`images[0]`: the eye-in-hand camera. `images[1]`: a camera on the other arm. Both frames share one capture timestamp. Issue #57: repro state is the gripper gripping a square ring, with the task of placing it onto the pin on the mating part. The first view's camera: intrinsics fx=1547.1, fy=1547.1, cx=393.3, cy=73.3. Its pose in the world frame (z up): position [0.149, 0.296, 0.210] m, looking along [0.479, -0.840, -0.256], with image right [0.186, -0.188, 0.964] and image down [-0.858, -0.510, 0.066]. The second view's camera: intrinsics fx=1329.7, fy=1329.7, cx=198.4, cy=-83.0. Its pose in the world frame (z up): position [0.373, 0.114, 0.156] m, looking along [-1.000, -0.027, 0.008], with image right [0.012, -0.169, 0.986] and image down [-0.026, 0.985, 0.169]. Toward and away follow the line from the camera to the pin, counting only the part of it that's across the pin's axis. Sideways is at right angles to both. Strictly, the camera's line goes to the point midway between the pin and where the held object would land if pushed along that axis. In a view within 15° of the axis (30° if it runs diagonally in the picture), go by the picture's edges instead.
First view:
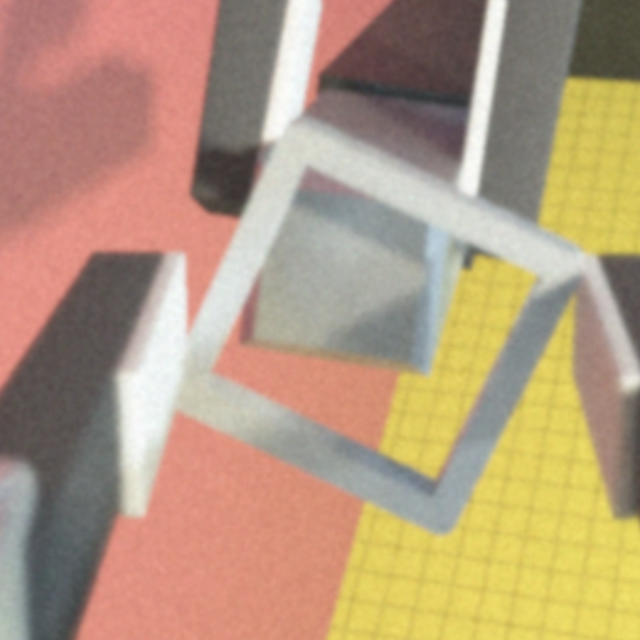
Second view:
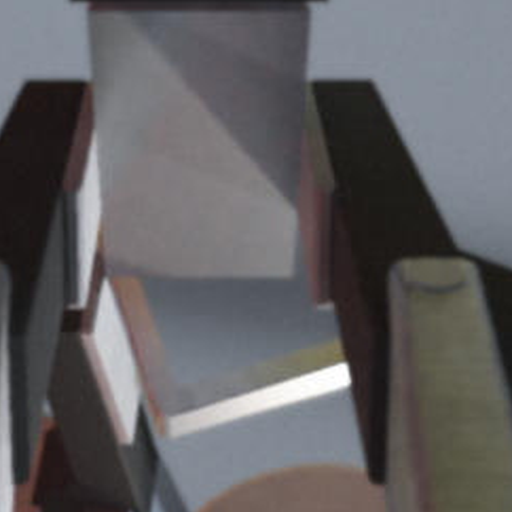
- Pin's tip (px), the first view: (341, 274)
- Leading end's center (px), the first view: (374, 318)
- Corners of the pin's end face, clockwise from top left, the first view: (270, 184), (431, 208), (411, 363), (253, 337)
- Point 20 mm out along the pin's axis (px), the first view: (307, 337)
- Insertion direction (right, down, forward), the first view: [0.13, -0.18, 0.98]
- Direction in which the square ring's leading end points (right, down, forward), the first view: [0.10, -0.17, 0.98]
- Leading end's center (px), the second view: (241, 277)
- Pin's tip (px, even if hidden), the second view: (198, 213)
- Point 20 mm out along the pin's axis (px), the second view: (198, 311)
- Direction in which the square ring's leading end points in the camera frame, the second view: [-0.03, -0.79, -0.61]
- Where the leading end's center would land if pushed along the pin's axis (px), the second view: (243, 215)
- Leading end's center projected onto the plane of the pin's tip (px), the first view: (390, 280)
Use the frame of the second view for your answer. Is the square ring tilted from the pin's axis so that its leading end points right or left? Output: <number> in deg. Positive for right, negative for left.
-1
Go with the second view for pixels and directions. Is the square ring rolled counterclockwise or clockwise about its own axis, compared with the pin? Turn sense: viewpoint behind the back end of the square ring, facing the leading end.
Clockwise
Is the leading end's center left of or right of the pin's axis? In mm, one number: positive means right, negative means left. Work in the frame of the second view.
5.5
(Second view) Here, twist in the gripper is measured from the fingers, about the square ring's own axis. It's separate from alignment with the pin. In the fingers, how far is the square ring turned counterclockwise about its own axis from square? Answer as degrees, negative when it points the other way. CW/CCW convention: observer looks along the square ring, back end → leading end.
-24
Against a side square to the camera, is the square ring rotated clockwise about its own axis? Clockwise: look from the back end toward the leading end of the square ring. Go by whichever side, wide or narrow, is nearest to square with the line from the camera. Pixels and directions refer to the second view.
Yes
